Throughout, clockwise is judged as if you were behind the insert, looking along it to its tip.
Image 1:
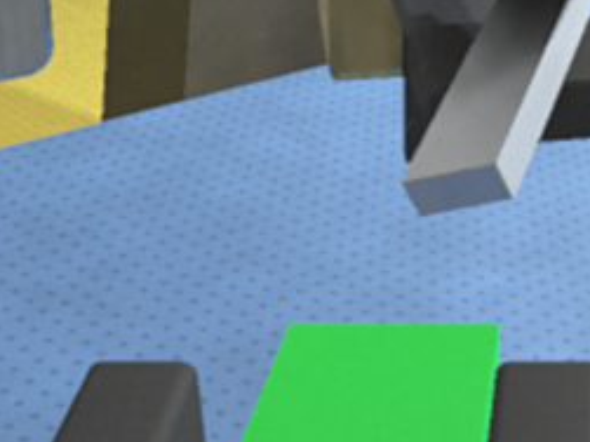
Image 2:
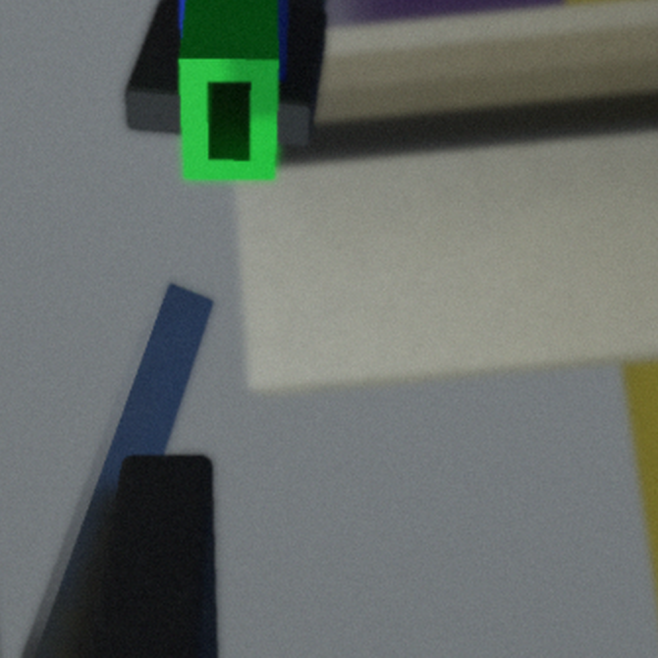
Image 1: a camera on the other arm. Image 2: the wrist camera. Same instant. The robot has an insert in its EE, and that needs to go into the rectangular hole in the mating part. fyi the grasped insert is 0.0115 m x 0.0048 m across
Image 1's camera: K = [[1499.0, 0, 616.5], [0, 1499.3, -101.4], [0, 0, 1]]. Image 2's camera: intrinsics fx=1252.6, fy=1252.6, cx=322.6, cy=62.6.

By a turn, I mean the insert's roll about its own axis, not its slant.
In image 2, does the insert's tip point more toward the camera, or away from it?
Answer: Away

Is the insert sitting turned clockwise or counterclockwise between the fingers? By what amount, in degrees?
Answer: Clockwise, 20 degrees

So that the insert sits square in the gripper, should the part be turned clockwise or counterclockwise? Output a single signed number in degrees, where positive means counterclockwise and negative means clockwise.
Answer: 20
